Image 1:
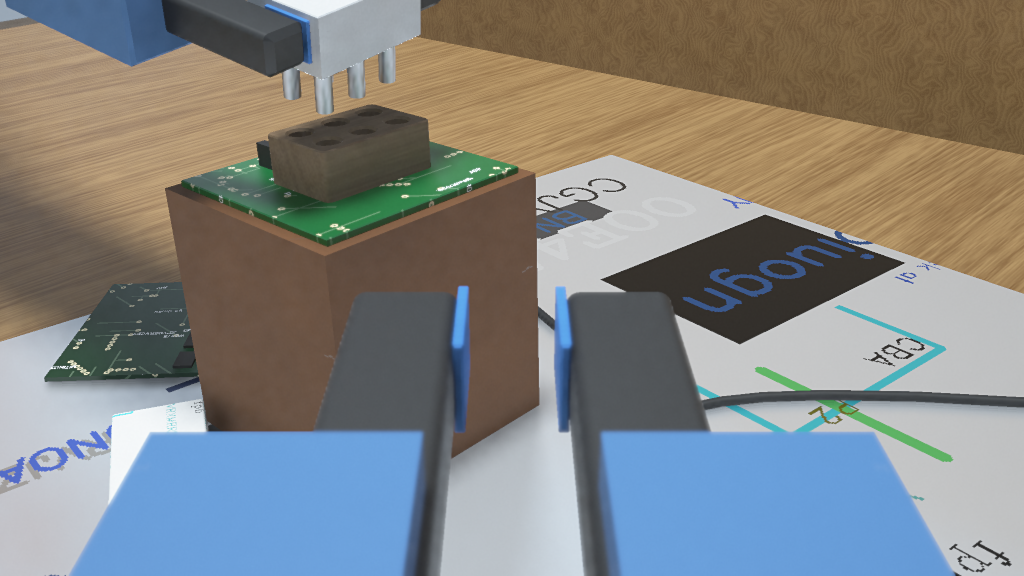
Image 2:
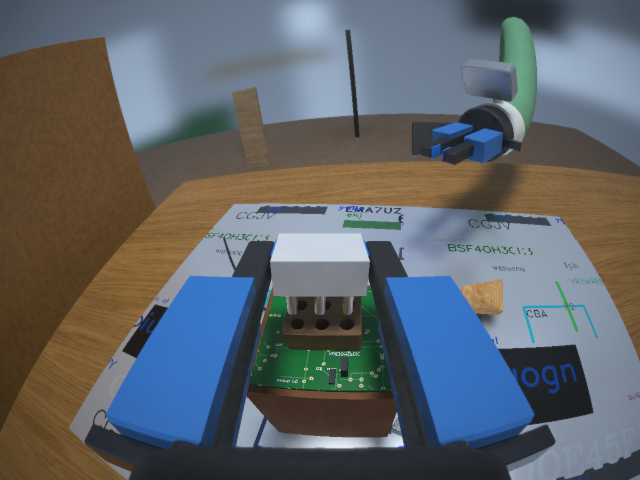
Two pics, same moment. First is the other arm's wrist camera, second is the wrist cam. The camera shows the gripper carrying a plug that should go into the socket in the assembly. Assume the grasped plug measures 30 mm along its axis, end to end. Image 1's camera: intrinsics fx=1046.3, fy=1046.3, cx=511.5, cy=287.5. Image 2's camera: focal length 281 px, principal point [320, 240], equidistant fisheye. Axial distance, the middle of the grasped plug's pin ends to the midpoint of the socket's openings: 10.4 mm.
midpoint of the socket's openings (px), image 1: [349, 126]
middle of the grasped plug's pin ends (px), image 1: [340, 87]
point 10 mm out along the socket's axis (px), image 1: [345, 90]
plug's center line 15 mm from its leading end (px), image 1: [338, 35]
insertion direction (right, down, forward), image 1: [0.03, 0.90, 0.44]
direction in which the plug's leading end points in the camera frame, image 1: [-0.05, 0.79, 0.61]
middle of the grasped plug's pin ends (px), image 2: [319, 303]
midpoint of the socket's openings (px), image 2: [323, 313]
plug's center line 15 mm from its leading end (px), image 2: [319, 275]
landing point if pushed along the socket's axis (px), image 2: [322, 317]
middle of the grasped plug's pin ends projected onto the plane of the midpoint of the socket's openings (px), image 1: [344, 124]
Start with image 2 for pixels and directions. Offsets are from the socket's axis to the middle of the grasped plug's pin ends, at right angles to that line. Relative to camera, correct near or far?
Far
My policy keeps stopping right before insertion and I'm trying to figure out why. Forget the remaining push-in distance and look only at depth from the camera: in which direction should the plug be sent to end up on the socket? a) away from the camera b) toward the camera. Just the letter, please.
a
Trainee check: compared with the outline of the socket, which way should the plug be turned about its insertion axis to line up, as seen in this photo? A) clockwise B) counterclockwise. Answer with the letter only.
A
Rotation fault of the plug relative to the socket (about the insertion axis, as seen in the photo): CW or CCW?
CCW
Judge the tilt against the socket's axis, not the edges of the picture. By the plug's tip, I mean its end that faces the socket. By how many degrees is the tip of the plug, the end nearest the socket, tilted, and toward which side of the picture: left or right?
7.8° to the left
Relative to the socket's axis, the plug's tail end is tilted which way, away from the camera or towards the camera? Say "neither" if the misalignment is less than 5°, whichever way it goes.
away
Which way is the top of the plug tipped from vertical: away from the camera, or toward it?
away
